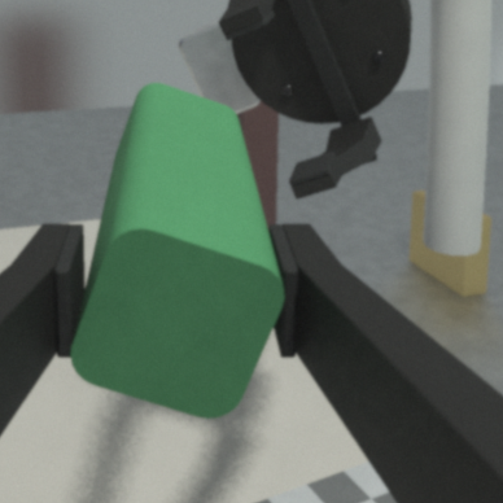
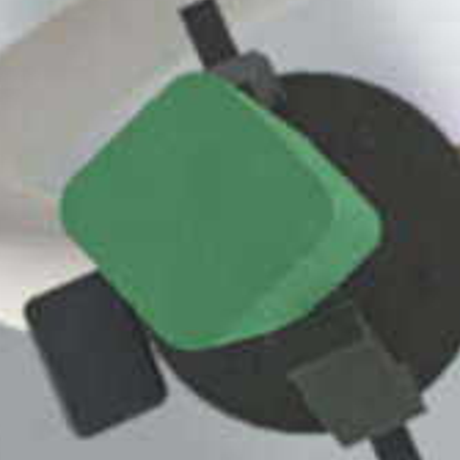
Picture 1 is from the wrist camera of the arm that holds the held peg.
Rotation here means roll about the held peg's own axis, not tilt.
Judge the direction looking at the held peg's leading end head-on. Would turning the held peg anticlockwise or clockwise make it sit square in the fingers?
Clockwise

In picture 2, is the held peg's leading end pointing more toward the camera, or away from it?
Toward
